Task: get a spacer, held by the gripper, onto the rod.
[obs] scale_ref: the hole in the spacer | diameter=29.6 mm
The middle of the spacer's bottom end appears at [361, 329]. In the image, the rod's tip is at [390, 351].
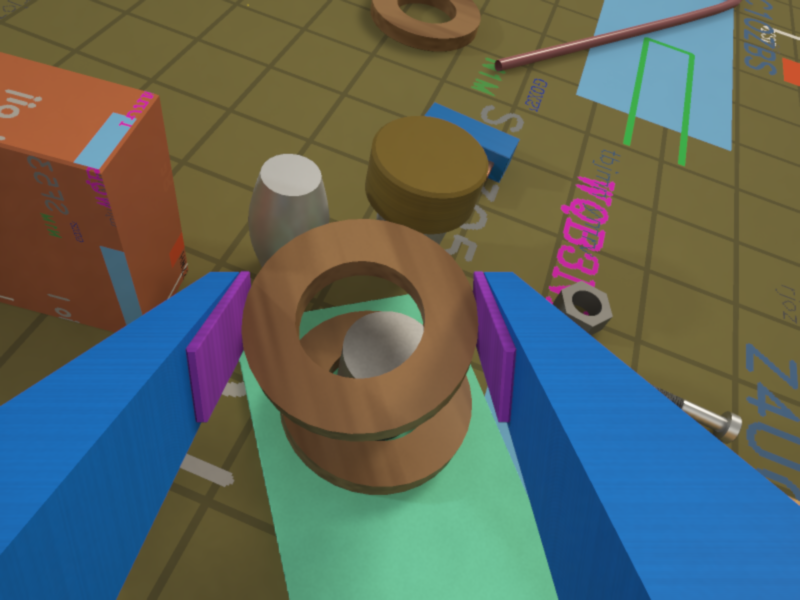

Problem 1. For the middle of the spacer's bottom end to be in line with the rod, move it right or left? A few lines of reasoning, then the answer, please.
Leading end at [361, 329], rod at [390, 351]
Gap along the axis ≈ 7.4 mm
Pushed straight on, it lands at [357, 345]
Its miss has a component of 33.4 px left
Scale that way ≈ 4.03 px/mm
Offset = 33.4 / 4.03 = 8.3 mm
=> right
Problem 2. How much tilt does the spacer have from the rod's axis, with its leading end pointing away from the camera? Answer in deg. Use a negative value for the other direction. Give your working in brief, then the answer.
Leading end at [361, 329]
10 mm back along its center line: [359, 311]
If it were straight, that would be at [367, 305]
The difference has a component of 6.7 px closer to the camera
At about 3.65 px/mm, that's 6.7 / 3.65 = 1.8 mm
Its top leans asin(1.8 / 10) = 10° that way, so its leading end points farther from the camera
=> +10
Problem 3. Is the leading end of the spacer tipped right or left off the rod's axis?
right
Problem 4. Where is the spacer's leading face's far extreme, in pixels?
[386, 236]
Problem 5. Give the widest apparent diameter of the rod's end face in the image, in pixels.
96 px
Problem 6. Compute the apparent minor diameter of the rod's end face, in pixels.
81 px
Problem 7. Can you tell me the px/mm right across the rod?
4.0
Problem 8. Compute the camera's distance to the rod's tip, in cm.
15.2 cm
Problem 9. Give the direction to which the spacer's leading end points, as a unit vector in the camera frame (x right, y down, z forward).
[0.00, 0.45, 0.89]
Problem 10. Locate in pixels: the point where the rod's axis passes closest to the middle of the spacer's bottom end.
[395, 335]
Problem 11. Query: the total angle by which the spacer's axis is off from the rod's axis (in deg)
13°
